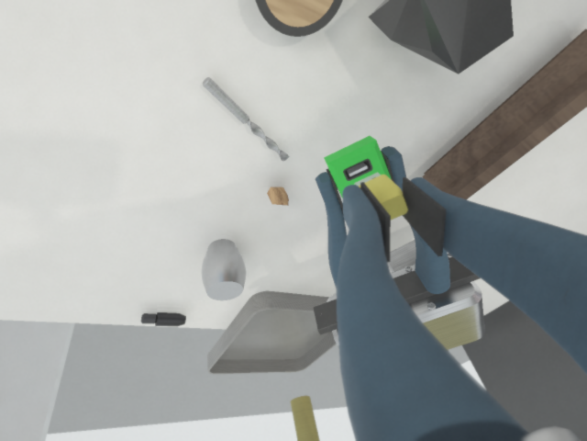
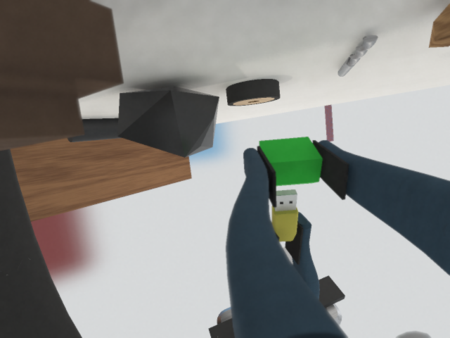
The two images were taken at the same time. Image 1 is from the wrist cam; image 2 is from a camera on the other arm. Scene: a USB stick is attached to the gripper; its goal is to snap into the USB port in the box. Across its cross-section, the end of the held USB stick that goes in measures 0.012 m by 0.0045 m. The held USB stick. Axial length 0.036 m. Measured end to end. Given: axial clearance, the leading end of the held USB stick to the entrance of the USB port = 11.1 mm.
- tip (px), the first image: (367, 181)
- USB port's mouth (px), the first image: (358, 170)
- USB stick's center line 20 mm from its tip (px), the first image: (379, 195)
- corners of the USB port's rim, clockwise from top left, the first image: (344, 171), (367, 160), (371, 168), (348, 179)
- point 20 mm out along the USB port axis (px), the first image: (367, 181)
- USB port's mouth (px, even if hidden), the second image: (287, 172)
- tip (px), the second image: (285, 192)
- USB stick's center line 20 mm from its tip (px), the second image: (284, 218)
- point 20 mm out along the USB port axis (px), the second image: (285, 200)
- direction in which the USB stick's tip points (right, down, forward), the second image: [-0.09, -0.83, -0.55]
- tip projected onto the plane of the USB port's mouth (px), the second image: (286, 176)
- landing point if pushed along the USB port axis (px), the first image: (362, 175)
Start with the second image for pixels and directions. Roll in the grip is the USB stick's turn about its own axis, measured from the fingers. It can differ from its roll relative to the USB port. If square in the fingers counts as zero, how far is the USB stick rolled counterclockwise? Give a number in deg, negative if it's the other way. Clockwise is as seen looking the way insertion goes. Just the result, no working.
20
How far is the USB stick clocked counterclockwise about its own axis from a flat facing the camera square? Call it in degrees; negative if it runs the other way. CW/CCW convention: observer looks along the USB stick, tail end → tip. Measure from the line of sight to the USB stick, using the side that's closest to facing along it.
-14
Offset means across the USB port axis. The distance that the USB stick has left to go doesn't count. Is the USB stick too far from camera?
No
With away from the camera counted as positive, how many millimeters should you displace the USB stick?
3.7 mm
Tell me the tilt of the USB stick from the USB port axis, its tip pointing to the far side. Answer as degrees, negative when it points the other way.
0
